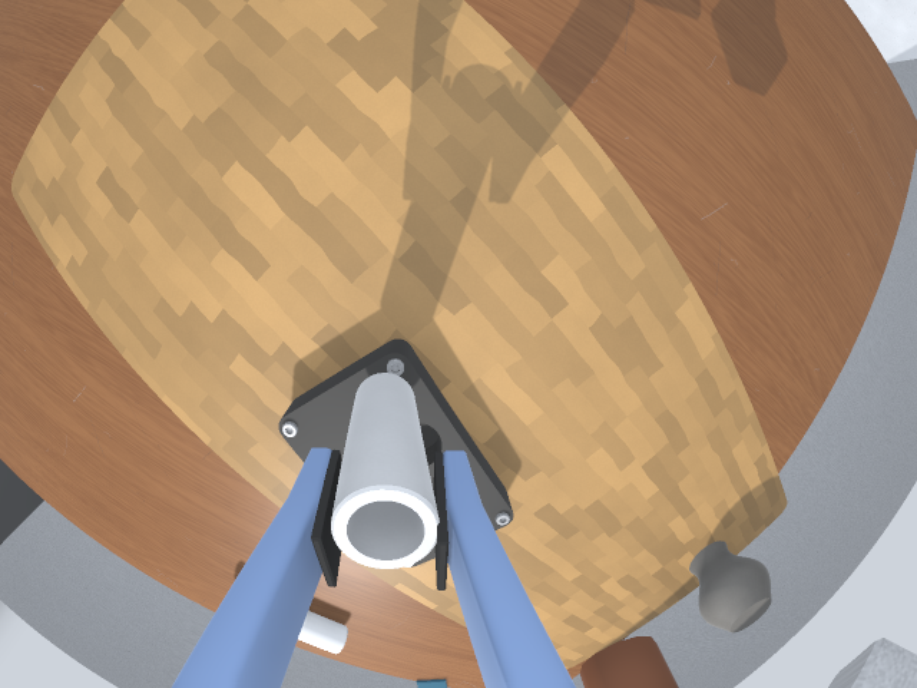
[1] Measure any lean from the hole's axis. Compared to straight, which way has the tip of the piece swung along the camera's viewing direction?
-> Away from the camera
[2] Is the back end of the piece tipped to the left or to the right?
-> right
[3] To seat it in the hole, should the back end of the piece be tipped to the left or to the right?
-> left
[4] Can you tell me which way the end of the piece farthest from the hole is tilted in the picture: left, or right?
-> Right
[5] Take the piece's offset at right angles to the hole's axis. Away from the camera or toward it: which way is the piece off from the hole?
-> toward
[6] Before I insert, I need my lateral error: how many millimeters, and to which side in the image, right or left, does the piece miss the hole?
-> 12.5 mm, left
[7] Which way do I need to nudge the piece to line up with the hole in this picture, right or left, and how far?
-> Right, 12.5 mm
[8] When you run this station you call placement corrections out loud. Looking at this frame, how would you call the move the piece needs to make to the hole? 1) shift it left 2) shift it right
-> 2
